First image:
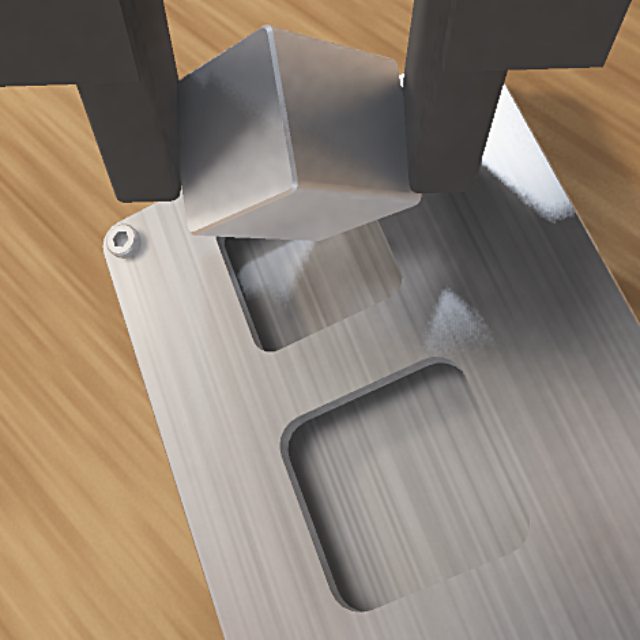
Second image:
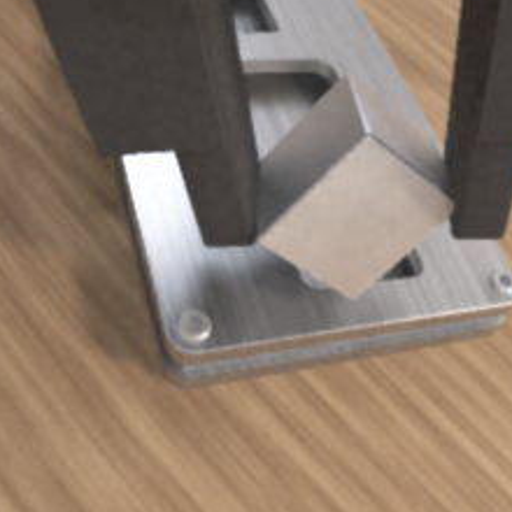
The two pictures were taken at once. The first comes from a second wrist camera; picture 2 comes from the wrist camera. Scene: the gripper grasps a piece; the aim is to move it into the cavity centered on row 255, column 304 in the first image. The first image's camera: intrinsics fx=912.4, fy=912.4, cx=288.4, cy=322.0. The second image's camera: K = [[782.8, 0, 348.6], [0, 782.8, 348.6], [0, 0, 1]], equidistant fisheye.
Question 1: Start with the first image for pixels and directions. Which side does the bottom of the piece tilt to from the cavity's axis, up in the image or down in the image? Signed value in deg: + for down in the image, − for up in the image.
-13
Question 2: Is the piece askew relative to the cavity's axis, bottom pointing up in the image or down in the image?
up
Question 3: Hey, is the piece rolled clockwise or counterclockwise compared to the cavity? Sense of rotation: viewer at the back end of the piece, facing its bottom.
clockwise
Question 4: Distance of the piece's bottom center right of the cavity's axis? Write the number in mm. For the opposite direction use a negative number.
12.8
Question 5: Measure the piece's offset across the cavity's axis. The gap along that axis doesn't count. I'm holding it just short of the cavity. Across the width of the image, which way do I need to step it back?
To the left.
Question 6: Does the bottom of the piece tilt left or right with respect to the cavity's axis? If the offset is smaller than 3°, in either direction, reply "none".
right
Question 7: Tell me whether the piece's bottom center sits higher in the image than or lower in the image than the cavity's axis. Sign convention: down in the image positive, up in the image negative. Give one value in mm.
-13.7
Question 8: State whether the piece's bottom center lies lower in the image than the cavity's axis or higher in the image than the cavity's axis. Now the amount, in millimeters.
higher, 13.7 mm
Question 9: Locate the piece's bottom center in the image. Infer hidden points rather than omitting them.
(354, 153)
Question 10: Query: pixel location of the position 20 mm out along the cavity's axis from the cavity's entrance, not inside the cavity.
(269, 214)
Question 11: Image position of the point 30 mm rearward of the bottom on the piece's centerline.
(226, 134)
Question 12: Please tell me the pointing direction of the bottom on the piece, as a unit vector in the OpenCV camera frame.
[0.71, -0.03, 0.70]
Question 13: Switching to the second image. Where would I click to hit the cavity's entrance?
(347, 230)
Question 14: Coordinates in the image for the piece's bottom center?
(301, 234)
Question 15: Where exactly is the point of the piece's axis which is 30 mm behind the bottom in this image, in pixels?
(404, 136)
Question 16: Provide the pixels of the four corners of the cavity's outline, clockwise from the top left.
(267, 187), (381, 179), (428, 275), (306, 291)
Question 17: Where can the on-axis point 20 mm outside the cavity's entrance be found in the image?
(372, 170)
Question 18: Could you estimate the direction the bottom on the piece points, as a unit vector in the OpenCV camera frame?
[-0.68, 0.57, 0.45]
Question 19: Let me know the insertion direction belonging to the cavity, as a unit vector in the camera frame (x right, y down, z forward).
[-0.27, 0.53, 0.80]
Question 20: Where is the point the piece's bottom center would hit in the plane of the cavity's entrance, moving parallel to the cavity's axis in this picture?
(289, 266)
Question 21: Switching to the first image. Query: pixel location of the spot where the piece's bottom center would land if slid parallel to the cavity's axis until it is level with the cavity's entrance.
(369, 179)
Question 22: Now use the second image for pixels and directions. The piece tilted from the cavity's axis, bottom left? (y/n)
yes
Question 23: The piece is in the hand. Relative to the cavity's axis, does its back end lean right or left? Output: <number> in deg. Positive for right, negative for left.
23
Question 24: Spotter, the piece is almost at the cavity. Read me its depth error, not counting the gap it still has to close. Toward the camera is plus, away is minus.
+16.4 mm
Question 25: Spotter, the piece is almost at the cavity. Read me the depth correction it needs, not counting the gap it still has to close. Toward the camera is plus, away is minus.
-16.4 mm
